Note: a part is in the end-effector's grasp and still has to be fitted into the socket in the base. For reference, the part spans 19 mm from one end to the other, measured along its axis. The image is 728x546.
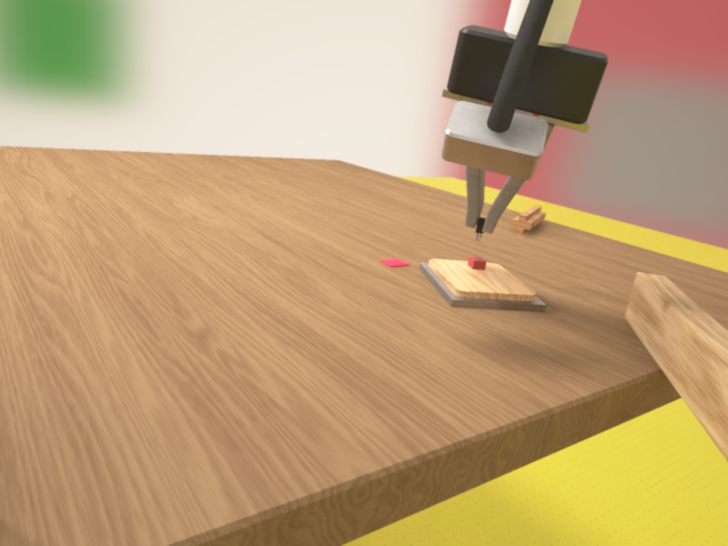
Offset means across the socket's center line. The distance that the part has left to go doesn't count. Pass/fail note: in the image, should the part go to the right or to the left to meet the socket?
To the right
